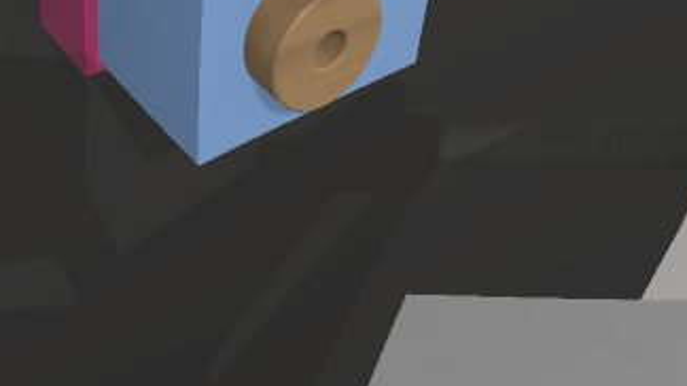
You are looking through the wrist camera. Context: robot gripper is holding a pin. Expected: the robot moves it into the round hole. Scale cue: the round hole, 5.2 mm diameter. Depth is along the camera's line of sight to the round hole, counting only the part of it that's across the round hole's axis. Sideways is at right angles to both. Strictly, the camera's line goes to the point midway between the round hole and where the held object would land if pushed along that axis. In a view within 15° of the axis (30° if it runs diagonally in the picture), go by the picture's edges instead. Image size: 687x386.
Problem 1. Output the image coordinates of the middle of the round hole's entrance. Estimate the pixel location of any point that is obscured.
[330, 50]
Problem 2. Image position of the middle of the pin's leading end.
[436, 147]
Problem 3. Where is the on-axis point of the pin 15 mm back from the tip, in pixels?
[566, 146]
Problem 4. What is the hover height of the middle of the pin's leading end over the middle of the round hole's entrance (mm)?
20.6
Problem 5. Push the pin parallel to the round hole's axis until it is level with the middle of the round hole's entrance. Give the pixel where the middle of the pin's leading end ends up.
[319, 51]
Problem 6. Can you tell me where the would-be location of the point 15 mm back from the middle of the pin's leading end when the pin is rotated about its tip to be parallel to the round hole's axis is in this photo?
[537, 225]
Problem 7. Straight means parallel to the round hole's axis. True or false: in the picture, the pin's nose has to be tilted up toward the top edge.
True
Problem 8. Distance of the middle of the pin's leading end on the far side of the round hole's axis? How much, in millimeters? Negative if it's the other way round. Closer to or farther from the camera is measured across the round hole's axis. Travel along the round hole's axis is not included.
-1.6
